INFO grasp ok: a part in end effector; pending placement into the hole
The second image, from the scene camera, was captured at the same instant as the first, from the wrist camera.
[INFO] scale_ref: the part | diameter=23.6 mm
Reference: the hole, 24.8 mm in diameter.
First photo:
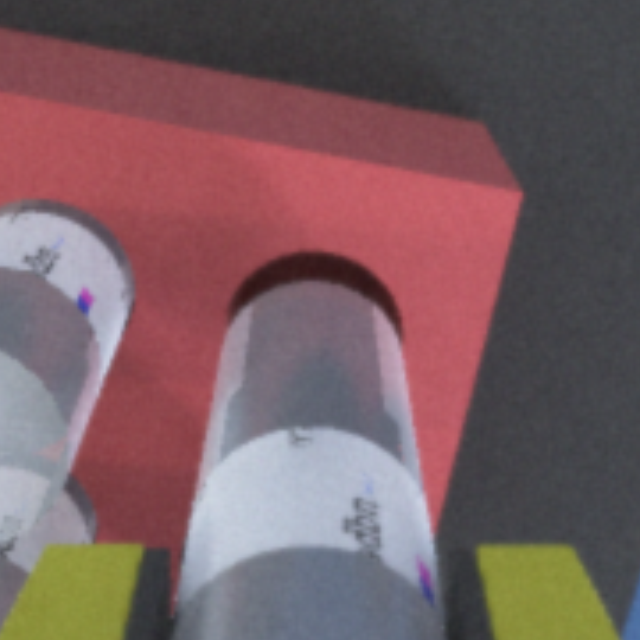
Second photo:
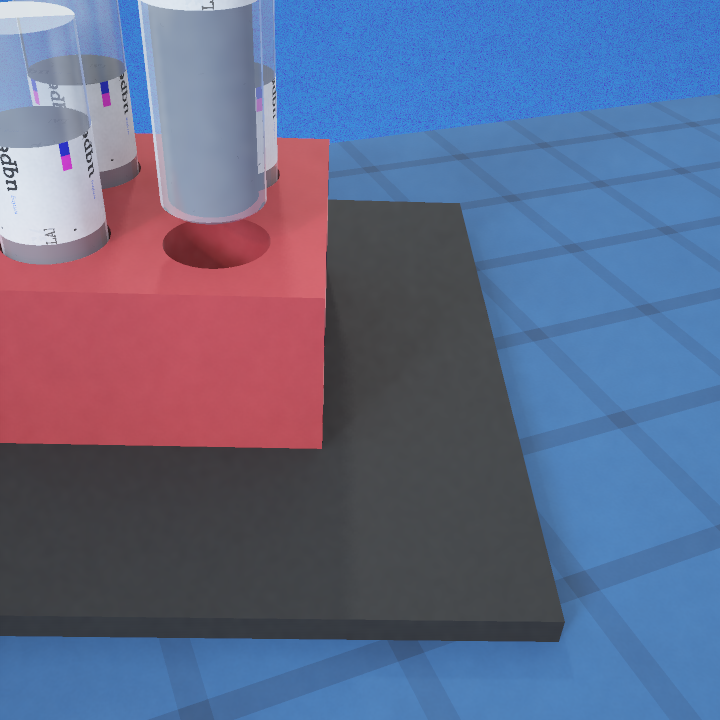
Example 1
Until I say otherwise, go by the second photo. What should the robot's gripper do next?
It's lined up and straight, so guide it straight in.
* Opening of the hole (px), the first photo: (312, 336)
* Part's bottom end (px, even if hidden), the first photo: (311, 364)
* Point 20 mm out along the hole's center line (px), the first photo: (312, 396)
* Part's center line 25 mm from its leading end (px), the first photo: (310, 449)
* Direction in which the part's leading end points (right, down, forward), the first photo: [-0.01, -0.35, 0.94]
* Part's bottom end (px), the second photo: (214, 202)
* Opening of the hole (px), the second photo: (217, 241)
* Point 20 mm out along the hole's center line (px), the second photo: (211, 160)
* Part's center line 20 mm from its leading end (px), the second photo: (208, 115)
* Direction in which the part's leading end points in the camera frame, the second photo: [-0.04, 0.80, 0.60]
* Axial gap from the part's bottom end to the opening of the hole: 9.8 mm
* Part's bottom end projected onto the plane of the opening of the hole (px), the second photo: (217, 241)
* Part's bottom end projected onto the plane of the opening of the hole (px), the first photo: (311, 336)
